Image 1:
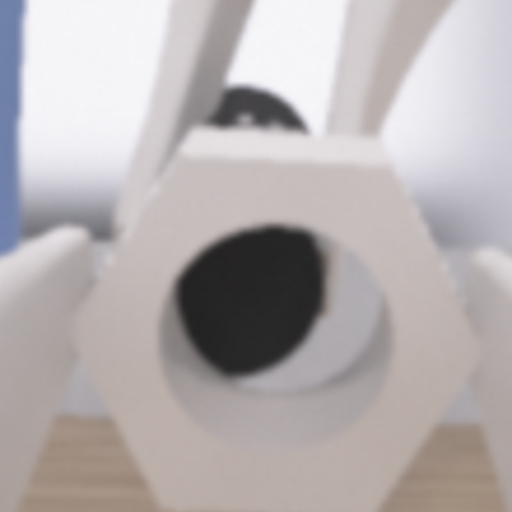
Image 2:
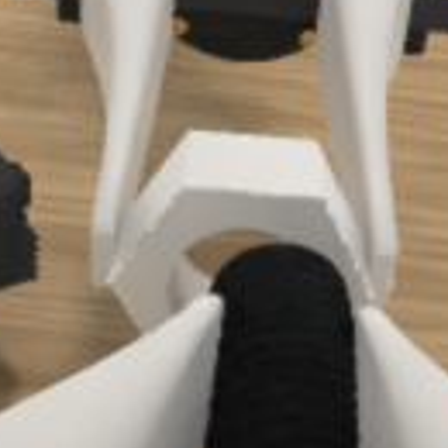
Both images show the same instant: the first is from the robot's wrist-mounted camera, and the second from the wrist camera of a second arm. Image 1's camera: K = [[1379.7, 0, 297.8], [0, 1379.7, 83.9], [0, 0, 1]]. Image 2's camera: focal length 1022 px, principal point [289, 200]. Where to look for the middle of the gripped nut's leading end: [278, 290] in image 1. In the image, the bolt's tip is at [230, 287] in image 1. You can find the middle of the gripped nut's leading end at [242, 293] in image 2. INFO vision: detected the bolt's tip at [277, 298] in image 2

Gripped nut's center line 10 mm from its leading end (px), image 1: [276, 318]
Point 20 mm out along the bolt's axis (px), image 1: [224, 342]
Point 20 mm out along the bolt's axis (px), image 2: [271, 222]
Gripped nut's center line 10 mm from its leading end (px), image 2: [243, 254]
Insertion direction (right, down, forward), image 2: [0.05, 0.51, -0.86]
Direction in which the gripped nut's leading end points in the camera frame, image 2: [0.03, 0.49, -0.87]
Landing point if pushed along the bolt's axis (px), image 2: [242, 295]
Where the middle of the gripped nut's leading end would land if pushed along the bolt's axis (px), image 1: [278, 289]
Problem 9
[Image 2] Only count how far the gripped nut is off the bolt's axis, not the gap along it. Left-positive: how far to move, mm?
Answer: -4.8 mm
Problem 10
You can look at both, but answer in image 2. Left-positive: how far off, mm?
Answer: 4.8 mm
